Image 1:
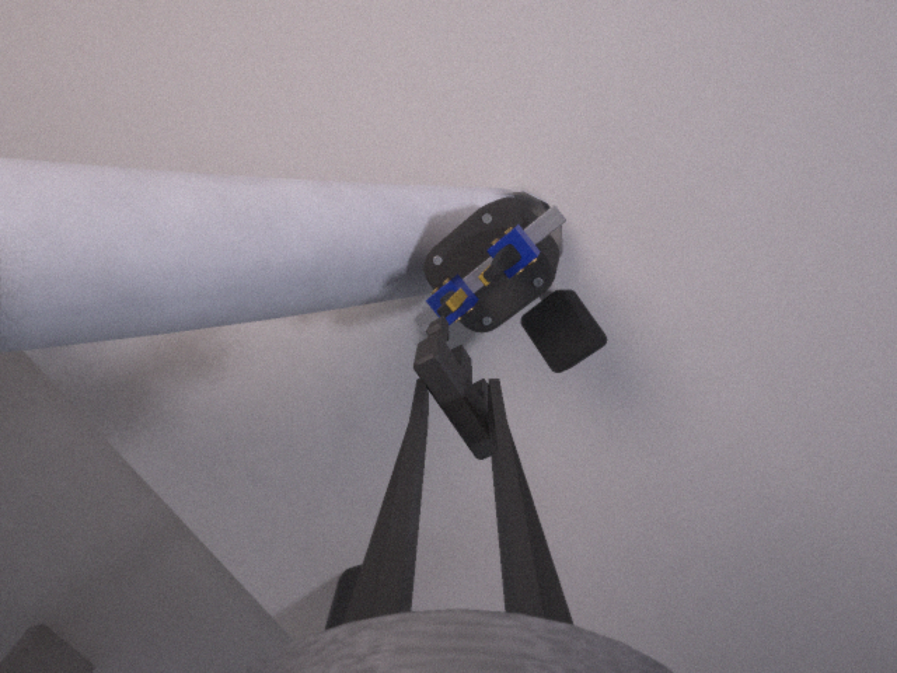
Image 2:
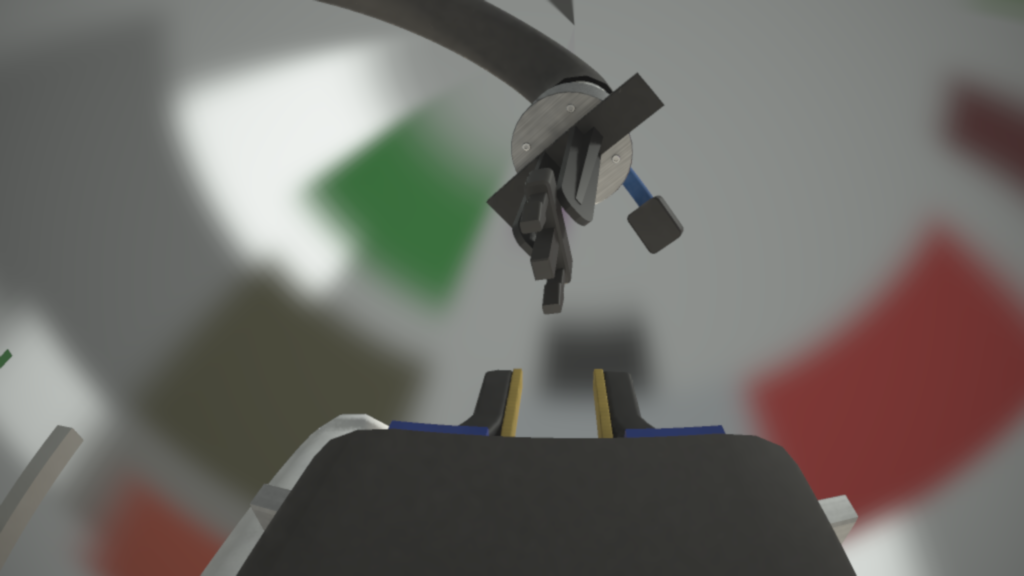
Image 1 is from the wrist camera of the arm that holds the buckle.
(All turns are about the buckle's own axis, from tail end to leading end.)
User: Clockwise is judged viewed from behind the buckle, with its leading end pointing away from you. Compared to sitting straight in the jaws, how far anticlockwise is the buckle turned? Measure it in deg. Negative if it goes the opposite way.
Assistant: 30
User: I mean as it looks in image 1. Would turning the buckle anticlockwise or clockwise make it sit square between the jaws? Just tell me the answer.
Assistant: Clockwise
